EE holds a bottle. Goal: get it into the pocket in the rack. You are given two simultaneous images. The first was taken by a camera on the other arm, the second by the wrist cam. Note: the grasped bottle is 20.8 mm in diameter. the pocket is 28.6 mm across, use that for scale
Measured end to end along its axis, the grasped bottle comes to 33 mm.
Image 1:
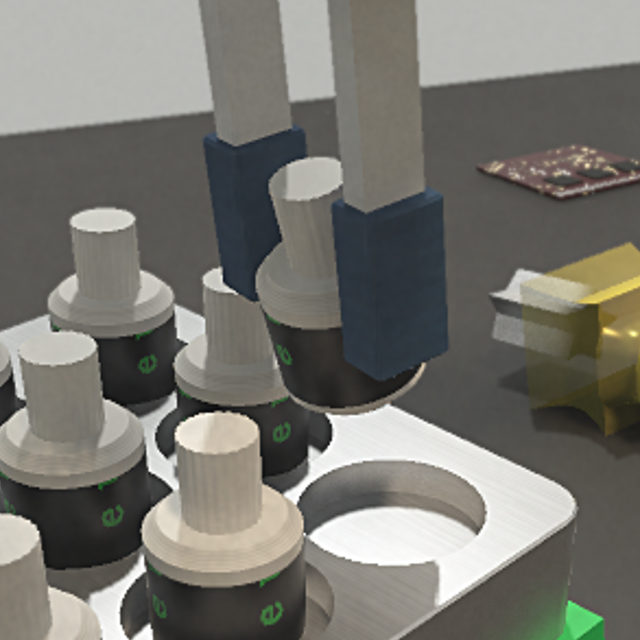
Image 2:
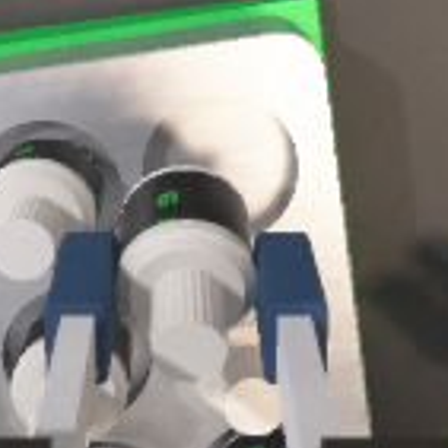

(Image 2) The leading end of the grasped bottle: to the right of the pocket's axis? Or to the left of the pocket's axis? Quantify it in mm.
6.7 mm left

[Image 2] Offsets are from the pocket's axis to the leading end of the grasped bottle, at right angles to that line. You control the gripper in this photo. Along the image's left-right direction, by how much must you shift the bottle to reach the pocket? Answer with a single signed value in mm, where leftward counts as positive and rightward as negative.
-6.7 mm

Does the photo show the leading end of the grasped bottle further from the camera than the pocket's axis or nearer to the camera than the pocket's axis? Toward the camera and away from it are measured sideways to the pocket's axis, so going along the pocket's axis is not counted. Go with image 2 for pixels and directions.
further

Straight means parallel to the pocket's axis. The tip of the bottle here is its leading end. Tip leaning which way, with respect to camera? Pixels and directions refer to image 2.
Toward the camera.

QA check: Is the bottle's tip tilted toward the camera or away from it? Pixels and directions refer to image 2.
The tip is tilted 15° toward the camera.
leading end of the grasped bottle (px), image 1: [357, 377]
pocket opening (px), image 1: [391, 509]
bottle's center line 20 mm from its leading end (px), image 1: [329, 262]
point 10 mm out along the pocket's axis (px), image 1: [392, 452]
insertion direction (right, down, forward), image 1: [-0.05, 0.83, 0.55]
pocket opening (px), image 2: [220, 170]
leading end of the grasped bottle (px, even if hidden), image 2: [184, 214]
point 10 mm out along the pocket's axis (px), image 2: [222, 186]
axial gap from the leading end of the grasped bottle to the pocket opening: 20.0 mm
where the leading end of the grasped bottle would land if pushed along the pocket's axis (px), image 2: [184, 178]
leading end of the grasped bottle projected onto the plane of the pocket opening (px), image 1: [357, 493]

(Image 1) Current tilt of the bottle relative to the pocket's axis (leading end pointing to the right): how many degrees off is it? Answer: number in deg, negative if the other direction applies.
+11
